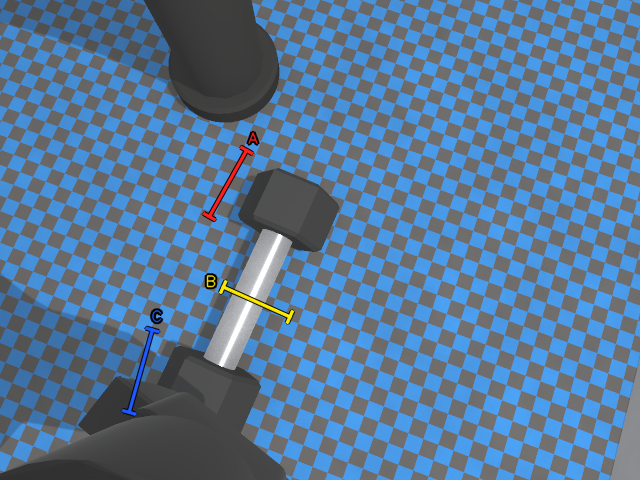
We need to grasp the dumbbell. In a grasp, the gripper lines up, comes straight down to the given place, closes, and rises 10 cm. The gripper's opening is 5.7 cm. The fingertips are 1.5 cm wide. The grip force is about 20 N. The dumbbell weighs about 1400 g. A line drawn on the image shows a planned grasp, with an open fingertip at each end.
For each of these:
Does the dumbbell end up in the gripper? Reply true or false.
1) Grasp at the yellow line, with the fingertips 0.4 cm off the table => true
